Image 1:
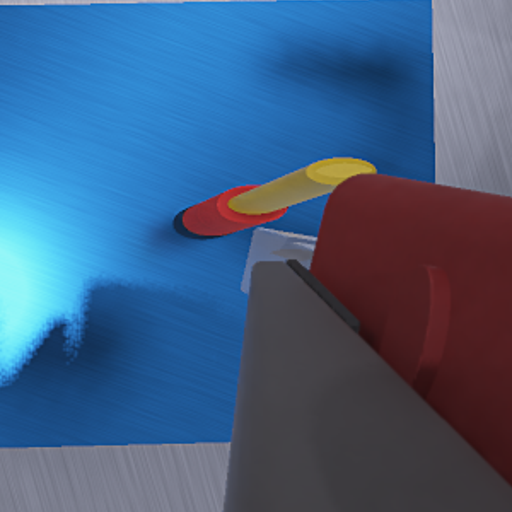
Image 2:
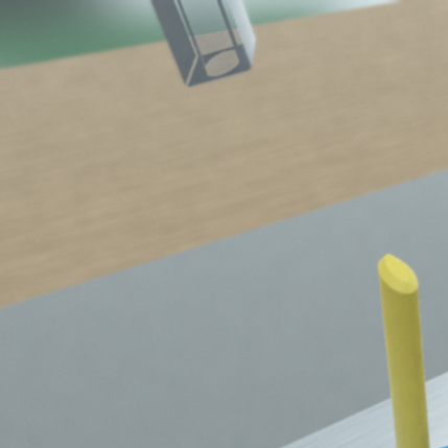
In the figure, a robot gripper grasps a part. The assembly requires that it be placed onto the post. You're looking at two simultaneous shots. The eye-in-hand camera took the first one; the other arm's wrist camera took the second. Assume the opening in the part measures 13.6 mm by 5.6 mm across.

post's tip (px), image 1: (343, 170)
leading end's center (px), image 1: (304, 268)
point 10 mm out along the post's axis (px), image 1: (368, 161)
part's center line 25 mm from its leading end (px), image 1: (380, 296)
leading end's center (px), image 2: (222, 62)
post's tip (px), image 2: (396, 267)
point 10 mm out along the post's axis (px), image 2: (391, 208)
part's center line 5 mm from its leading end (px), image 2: (210, 30)
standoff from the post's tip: 30.4 mm
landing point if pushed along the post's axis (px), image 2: (254, 243)
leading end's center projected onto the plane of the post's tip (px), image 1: (241, 277)

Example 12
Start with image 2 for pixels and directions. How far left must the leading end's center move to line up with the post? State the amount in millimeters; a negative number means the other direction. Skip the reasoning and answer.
-21.9

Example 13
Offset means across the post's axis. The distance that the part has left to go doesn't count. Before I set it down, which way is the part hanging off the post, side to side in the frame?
Left

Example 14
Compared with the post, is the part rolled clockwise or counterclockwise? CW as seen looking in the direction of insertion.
clockwise

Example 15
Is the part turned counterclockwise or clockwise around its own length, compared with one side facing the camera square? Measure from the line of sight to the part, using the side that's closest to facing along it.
clockwise

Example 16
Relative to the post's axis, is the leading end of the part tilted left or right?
right

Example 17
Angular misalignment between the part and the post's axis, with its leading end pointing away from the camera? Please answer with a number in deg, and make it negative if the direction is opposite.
2

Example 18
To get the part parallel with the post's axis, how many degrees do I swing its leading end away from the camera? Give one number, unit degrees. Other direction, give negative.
-2

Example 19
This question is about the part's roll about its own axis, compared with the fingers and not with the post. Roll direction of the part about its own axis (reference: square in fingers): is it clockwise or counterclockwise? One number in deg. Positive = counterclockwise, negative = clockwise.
-11

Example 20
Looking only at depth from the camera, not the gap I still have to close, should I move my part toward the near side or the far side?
Toward the near side.

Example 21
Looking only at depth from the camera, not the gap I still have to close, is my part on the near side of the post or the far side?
It's on the far side.

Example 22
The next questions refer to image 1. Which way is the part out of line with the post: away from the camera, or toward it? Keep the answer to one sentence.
It is out of line toward the camera.
